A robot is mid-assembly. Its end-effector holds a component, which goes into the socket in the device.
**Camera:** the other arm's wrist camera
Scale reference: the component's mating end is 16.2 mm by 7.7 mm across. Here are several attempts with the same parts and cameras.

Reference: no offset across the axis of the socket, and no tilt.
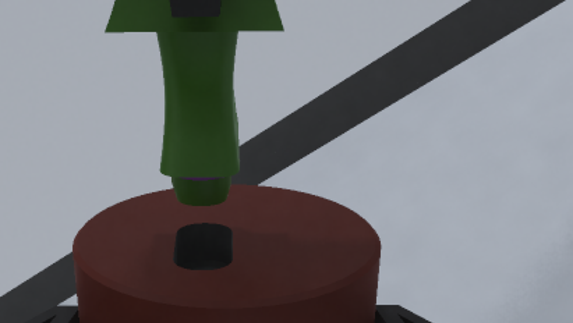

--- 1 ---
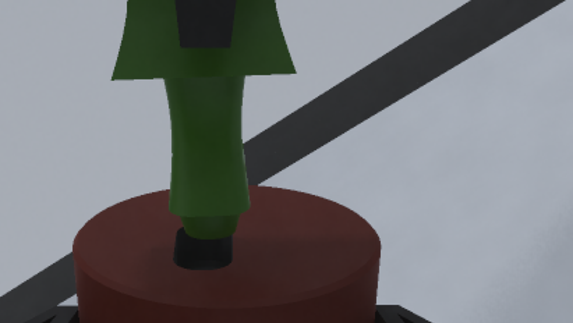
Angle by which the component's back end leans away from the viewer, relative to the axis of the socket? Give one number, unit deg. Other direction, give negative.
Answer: -3
